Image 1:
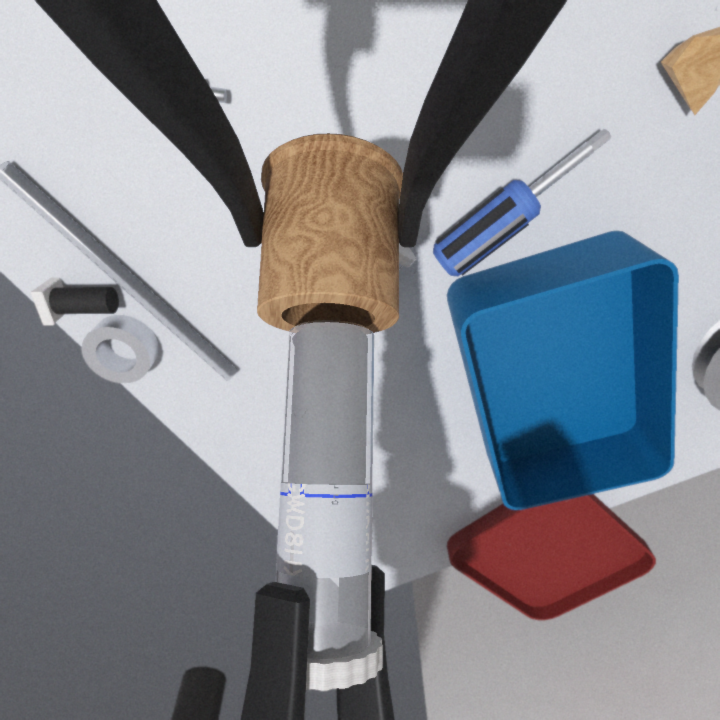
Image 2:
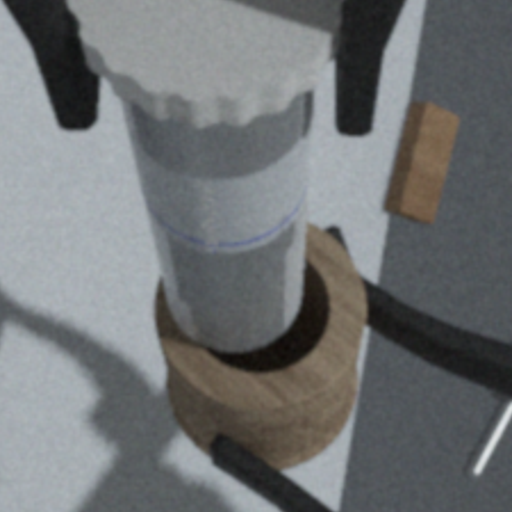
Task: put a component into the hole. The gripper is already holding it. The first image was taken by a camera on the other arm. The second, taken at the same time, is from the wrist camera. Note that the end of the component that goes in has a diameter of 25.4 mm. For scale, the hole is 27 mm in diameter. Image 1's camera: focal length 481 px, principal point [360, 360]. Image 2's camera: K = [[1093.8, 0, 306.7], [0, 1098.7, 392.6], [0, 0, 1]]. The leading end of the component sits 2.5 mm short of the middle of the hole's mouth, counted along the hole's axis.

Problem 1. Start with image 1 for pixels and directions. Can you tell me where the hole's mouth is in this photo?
[328, 318]

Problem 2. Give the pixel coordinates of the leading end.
[331, 331]

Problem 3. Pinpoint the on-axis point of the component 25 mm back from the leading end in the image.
[329, 415]

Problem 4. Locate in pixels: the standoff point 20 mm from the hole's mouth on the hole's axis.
[326, 386]

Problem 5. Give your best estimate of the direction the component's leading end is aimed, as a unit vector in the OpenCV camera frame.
[0.02, -0.97, 0.22]

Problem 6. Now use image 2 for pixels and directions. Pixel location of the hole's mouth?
[260, 306]

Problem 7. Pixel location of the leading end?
[234, 290]

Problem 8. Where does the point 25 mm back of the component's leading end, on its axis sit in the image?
[229, 231]

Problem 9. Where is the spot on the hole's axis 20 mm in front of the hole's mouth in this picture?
[258, 262]

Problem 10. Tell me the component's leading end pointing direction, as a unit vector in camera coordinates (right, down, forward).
[-0.03, 0.30, 0.95]

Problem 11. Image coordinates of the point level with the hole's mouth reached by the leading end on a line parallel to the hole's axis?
[234, 295]

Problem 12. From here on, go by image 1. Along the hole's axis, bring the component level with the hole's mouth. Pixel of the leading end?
[332, 323]

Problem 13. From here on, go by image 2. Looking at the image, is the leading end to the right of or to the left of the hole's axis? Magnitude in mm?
4.7 mm left

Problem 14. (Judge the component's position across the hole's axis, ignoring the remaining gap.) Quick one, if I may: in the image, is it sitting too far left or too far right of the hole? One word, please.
left

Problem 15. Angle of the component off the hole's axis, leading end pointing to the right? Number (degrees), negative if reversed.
0

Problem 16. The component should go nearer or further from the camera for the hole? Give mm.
Nearer, 2.5 mm.
